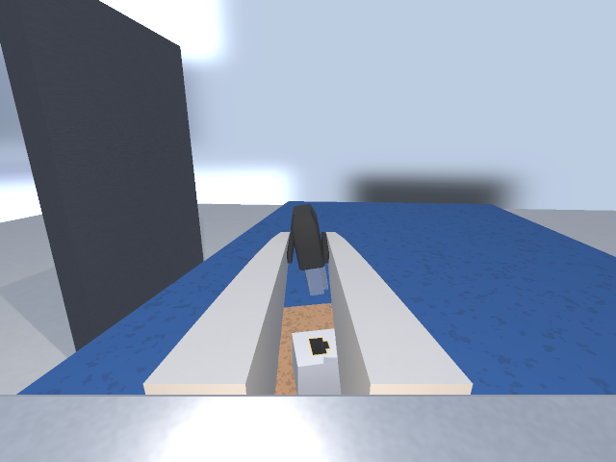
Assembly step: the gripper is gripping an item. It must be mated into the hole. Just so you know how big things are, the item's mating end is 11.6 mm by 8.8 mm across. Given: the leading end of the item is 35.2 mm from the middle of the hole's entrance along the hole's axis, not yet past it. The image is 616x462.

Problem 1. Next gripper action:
Swing the item's back end 10° right and 5° to the far side, pivoting on its tip. Roll it 9° counterclockwise, as seen from its back end. Move the item 1 mm right. Then push it straight in.
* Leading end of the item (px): [317, 287]
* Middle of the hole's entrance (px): [317, 346]
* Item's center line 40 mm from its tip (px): [302, 212]
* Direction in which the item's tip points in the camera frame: [0.17, 0.90, 0.40]
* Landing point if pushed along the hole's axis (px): [316, 346]
